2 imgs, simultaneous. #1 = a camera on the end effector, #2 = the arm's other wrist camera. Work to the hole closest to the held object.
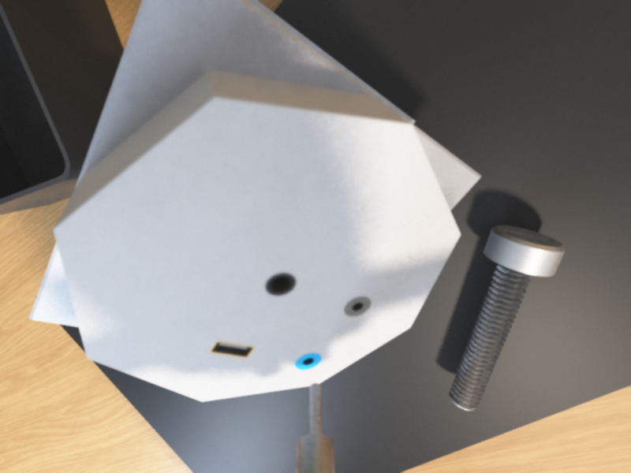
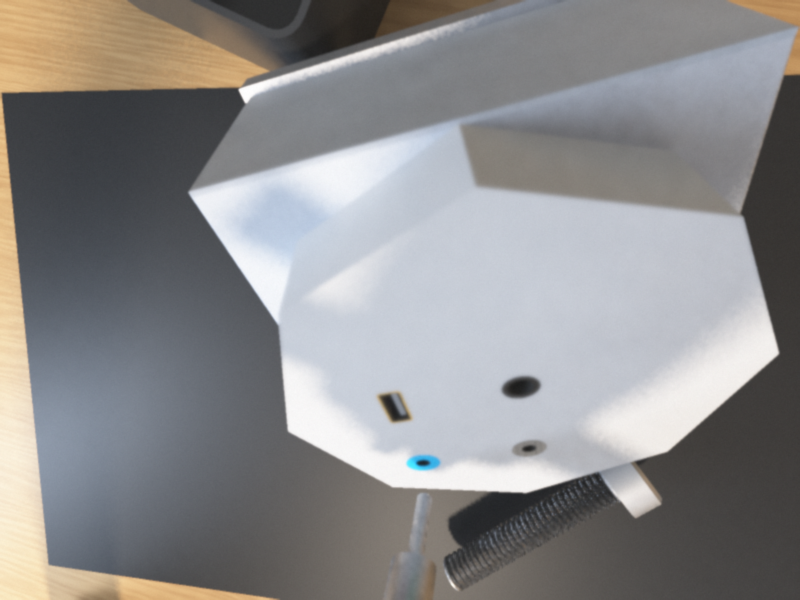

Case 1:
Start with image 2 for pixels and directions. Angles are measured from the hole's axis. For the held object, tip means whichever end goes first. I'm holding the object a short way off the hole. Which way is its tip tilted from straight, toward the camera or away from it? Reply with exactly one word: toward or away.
away
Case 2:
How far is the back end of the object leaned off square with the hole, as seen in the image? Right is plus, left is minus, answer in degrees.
-11°
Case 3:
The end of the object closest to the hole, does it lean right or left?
It leans right.
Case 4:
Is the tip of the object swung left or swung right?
It's swung right.
